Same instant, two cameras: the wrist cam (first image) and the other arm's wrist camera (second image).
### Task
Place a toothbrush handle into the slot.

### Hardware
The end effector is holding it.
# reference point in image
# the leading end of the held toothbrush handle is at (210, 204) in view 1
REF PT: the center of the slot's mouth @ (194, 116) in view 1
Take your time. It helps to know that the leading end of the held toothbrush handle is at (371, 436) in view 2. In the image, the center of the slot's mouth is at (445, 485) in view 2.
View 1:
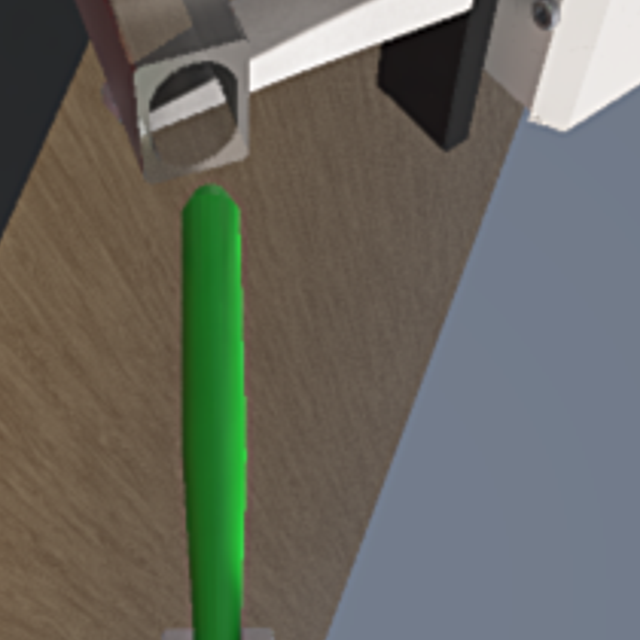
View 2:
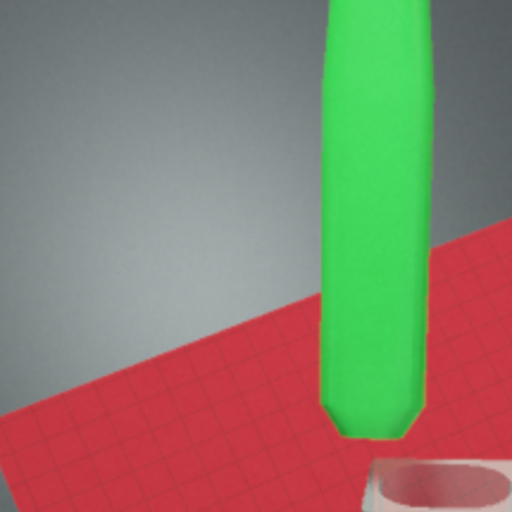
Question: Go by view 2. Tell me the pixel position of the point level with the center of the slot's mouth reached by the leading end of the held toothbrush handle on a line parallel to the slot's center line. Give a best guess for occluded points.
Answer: (373, 482)
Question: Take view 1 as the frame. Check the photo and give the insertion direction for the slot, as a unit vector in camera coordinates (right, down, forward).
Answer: [-0.31, -0.88, 0.37]
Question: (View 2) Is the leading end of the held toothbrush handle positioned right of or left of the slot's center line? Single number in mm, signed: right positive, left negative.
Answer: -9.3
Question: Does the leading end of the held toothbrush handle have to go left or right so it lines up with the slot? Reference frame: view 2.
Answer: right
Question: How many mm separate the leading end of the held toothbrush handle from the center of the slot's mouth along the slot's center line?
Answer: 6.6 mm
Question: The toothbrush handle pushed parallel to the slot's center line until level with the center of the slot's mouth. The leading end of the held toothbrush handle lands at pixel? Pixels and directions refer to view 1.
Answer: (195, 168)
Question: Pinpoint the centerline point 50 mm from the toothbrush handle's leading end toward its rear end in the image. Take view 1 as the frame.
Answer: (215, 538)
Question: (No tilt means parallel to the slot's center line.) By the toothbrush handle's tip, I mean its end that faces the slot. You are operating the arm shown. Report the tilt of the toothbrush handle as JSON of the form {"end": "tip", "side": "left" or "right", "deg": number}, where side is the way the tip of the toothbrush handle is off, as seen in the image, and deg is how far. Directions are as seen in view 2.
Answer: {"end": "tip", "side": "left", "deg": 2}
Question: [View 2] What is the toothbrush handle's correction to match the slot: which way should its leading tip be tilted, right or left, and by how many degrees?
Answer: Right, 2 degrees
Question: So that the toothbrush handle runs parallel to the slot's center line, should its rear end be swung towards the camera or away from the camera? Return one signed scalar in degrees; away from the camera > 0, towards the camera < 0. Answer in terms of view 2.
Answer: -17
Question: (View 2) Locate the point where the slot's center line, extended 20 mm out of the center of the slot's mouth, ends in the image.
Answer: (447, 336)
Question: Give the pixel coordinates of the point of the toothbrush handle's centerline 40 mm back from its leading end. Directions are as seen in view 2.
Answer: (378, 96)
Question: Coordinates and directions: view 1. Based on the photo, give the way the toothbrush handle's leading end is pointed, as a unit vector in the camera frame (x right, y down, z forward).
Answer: [-0.01, -0.92, 0.40]
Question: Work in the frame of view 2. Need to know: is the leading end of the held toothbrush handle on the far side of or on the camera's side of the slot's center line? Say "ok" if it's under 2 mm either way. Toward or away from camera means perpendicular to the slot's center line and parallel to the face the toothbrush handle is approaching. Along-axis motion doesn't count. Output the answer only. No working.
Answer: ok
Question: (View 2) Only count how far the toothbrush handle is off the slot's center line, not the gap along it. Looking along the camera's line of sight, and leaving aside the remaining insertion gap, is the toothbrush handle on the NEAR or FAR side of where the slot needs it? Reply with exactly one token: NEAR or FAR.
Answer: FAR
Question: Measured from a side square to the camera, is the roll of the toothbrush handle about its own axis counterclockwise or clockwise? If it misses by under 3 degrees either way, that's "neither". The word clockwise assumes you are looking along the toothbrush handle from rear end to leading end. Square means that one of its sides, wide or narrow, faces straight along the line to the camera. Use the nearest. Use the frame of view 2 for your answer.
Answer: clockwise
